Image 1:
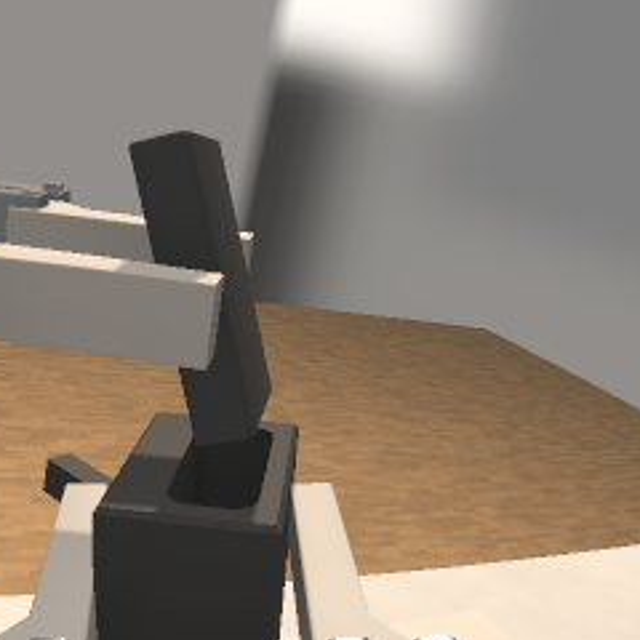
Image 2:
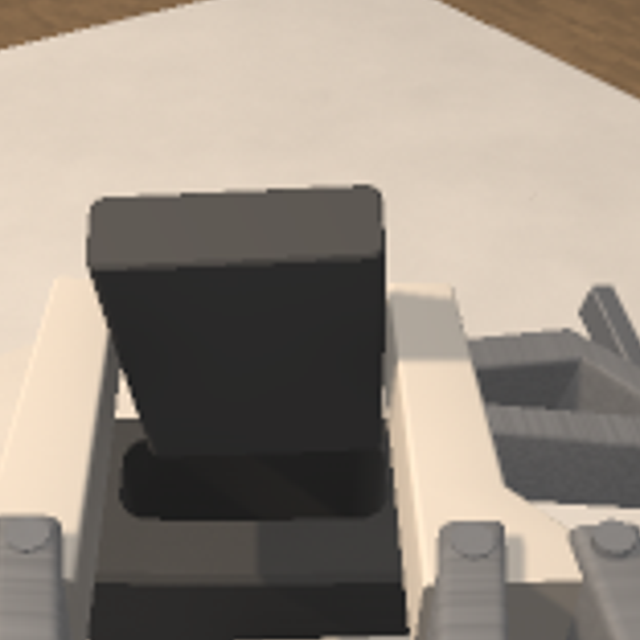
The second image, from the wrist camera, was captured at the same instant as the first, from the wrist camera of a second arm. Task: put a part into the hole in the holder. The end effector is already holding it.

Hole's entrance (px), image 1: (224, 461)
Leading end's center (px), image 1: (237, 416)
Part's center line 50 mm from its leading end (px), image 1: (178, 146)
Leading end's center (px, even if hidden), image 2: (265, 423)
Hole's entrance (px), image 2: (253, 477)
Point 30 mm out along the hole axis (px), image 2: (250, 337)
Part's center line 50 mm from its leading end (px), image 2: (234, 230)
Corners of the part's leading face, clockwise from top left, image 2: (154, 398), (377, 390), (380, 447), (152, 455)
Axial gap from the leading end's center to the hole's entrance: 10.0 mm
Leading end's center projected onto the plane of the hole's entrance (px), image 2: (266, 466)
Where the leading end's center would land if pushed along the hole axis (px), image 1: (234, 466)
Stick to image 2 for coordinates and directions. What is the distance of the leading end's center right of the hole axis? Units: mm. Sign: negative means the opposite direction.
1.9
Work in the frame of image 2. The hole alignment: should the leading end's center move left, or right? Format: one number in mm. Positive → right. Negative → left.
-1.9
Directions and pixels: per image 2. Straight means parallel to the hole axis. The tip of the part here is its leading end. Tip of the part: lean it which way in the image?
Left
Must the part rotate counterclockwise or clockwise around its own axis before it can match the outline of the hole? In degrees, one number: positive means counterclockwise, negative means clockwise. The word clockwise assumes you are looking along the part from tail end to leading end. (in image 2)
0.3
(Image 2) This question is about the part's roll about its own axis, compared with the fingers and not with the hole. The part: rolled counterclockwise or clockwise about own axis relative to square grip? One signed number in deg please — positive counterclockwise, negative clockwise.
0.9
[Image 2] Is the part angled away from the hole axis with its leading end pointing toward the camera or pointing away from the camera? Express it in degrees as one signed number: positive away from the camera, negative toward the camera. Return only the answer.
15.2
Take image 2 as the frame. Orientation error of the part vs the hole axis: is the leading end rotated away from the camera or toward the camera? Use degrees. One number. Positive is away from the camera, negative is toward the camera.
15.2
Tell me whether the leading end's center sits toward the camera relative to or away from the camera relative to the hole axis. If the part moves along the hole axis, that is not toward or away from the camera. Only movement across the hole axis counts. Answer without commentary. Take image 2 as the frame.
Away
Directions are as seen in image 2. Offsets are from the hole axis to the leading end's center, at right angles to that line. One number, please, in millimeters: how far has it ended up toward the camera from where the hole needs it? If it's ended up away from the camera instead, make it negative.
-2.2 mm
